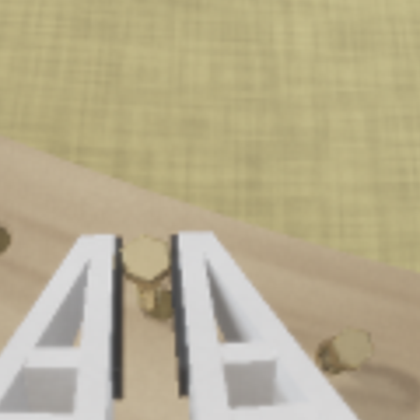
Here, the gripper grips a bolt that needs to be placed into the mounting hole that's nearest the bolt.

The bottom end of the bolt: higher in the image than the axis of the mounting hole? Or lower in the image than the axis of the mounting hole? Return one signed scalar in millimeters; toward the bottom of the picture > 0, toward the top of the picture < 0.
0
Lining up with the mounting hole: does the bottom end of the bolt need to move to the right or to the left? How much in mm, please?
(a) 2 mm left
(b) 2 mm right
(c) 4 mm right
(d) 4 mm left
b
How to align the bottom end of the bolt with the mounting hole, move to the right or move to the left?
right
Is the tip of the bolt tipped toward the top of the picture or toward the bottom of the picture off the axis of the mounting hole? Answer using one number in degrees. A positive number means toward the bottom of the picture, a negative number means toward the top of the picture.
-1
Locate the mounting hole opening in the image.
[161, 303]
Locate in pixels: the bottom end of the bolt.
[147, 299]
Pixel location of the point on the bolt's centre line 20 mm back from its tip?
[146, 263]
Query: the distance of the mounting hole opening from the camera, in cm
10.6 cm
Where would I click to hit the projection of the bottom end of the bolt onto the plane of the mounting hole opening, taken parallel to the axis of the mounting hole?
[147, 303]
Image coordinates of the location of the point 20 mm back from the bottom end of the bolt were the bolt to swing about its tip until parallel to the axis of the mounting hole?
[150, 261]
